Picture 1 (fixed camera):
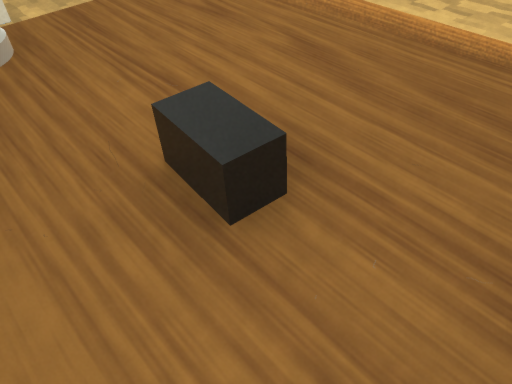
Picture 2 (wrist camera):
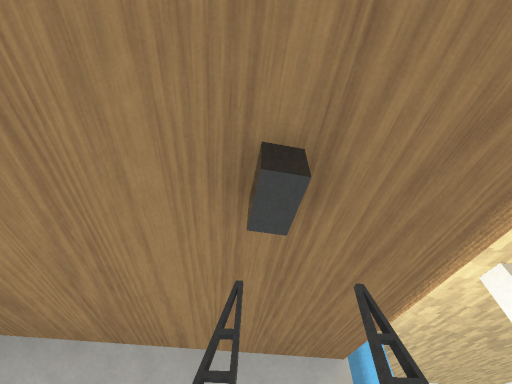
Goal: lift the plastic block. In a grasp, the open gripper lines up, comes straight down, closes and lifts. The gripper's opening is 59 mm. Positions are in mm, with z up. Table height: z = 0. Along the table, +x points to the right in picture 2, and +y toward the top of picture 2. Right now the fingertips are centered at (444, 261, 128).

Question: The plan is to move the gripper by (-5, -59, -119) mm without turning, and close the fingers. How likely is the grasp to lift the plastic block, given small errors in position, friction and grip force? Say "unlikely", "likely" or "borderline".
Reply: borderline

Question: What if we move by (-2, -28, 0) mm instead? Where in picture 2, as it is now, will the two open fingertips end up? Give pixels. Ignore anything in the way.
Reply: (241, 305) and (338, 308)

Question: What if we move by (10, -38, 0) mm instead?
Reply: (260, 312) and (354, 315)

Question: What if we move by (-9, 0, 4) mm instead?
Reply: (226, 289) and (340, 292)
